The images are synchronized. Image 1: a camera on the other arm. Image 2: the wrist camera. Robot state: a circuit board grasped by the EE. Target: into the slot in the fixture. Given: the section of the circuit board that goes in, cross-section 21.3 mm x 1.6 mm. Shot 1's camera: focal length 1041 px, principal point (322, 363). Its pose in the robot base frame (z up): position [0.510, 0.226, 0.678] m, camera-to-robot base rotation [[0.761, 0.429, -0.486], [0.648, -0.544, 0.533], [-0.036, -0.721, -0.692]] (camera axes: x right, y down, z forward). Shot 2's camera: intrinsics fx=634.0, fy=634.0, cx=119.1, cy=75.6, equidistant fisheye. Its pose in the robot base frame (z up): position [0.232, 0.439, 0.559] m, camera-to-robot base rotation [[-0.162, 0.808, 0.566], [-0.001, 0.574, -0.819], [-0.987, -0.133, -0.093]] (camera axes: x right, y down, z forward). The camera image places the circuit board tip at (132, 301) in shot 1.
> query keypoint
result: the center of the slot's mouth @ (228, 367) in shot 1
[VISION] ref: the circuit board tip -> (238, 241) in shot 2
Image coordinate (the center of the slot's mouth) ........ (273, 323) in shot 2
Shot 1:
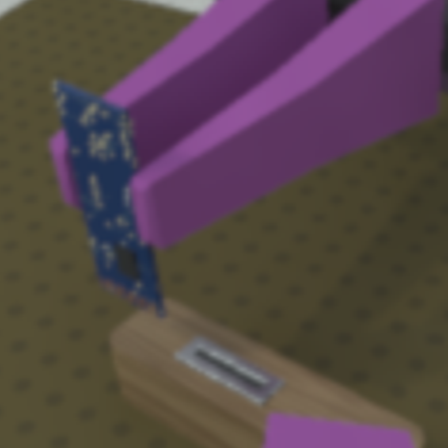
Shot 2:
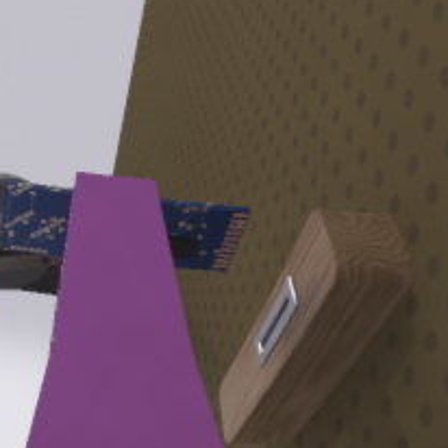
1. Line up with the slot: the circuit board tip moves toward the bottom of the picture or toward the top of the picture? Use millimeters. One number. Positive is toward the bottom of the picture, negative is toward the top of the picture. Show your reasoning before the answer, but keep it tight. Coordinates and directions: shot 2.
Tip at (238, 241), slot at (273, 323)
Gap along the axis ≈ 15.6 mm
Pushed straight in, it lands at (297, 245)
Its miss has a component of 79.6 px toward the top of the picture
Scale that way ≈ 3.87 px/mm
Offset = 79.6 / 3.87 = 20.6 mm
So: 20.6

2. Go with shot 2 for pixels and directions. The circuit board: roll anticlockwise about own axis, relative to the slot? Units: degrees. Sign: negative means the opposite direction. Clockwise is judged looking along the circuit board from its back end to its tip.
0

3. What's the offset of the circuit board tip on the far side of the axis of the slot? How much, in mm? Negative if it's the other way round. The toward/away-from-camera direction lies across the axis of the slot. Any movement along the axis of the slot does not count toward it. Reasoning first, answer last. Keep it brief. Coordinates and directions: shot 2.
Shot 2: tip at (238, 241), slot at (273, 323)
Shot 1: tip at (132, 301), slot at (228, 367)
Let g be the gap along the axis, d the offset away from shot 2's camera, and s the offset downward in shot 2
s ≈ -20.6 mm
In shot 2 it looks 9.5 mm out along the axis: 0.93 g + 0.36 d + 0.02 s = 9.5
In shot 1 it looks 19.1 mm out along the axis: 0.73 g - 0.69 d + 0.04 s = 19.1
Solving: g = 15.5 mm, d = -12.5 mm
So: -12.5
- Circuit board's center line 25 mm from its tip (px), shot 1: (115, 218)
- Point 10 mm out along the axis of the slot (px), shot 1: (224, 337)
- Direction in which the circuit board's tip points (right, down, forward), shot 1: [0.04, 0.72, 0.69]
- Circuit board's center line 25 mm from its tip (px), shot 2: (136, 231)
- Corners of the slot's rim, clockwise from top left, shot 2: (286, 293), (288, 302), (260, 351), (259, 343)
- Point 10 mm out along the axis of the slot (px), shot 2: (237, 322)
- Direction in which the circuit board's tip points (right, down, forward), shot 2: [0.99, 0.13, 0.09]
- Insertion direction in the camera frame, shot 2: [0.99, 0.13, 0.09]
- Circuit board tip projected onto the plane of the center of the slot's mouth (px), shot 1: (142, 348)
